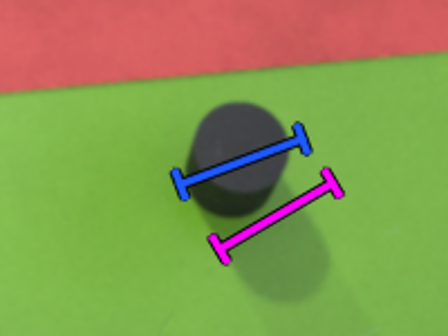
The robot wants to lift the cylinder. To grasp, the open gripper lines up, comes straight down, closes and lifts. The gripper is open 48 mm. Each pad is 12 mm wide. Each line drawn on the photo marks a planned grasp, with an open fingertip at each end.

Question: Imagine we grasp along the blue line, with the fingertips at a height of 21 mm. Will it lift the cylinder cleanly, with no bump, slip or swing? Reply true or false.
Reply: true
